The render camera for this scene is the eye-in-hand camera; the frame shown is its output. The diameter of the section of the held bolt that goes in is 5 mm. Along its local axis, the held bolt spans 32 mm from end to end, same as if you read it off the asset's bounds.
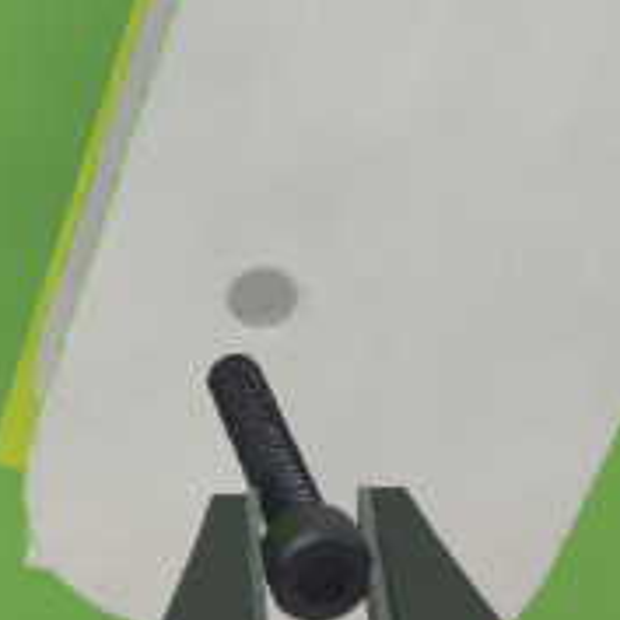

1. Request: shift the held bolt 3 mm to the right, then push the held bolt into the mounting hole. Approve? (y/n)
No. Tilt the held bolt's tail end 9° to the left and 5° further from the camera, pivoting on its leading end. Then make that move, and guide it straight in.
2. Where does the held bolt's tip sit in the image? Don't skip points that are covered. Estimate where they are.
(234, 376)
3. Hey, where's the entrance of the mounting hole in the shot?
(262, 304)
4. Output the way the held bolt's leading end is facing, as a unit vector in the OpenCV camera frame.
[-0.14, -0.30, 0.94]
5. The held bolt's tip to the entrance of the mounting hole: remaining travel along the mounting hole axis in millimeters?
11 mm
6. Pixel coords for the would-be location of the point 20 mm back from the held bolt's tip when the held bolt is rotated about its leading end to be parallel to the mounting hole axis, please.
(245, 520)
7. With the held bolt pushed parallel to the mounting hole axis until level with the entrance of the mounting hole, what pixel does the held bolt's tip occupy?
(228, 312)
